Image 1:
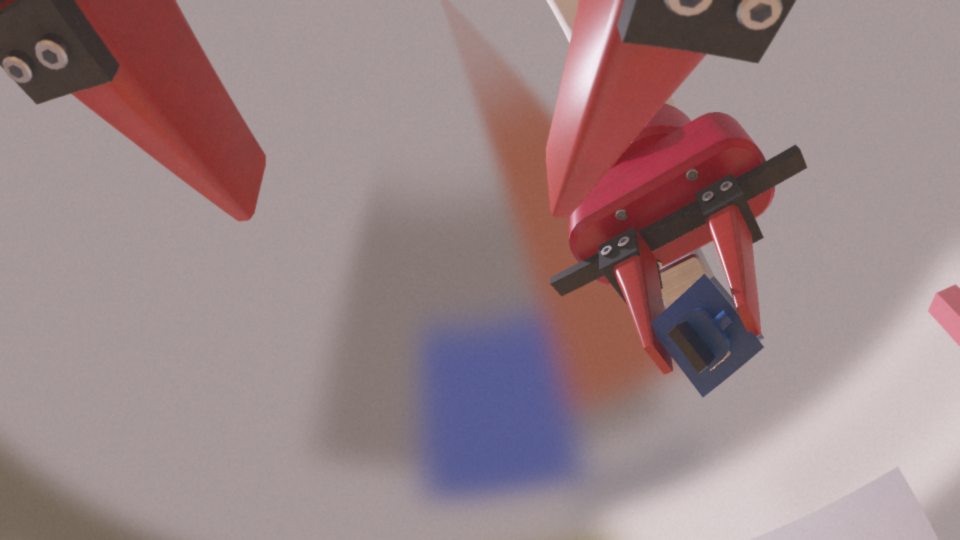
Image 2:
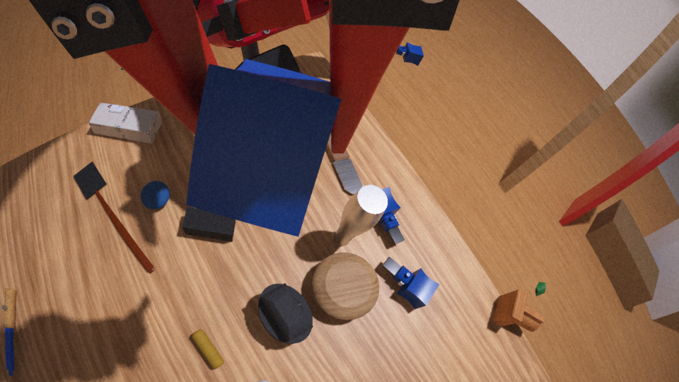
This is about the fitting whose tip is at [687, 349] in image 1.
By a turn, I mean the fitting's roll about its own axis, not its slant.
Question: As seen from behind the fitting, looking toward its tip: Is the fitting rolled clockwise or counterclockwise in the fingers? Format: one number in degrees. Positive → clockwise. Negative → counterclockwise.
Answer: 17
